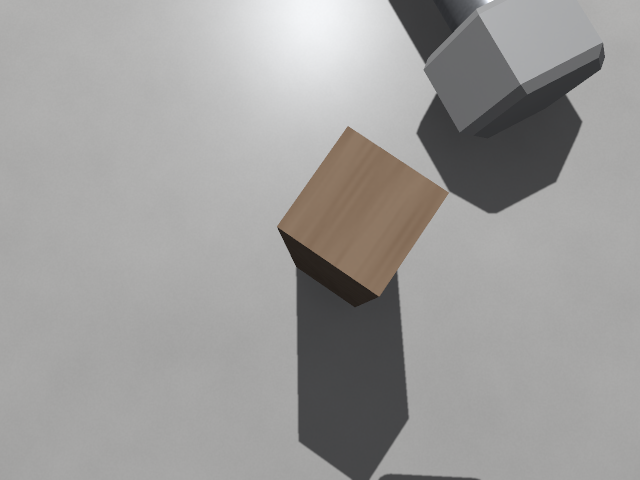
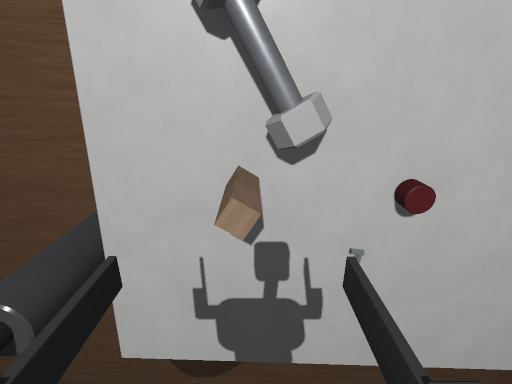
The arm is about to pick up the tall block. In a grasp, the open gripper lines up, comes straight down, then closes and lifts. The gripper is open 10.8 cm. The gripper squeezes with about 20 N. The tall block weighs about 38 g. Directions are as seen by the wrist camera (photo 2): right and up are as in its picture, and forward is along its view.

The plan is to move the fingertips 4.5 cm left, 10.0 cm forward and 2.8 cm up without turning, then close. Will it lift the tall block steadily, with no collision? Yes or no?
No
